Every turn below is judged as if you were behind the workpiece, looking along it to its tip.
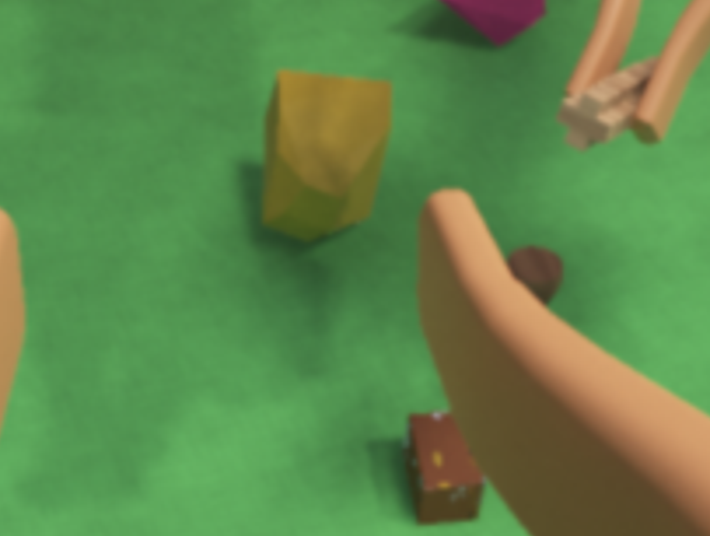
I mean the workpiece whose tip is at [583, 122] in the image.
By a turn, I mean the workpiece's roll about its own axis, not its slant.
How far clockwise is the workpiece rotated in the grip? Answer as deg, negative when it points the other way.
-6
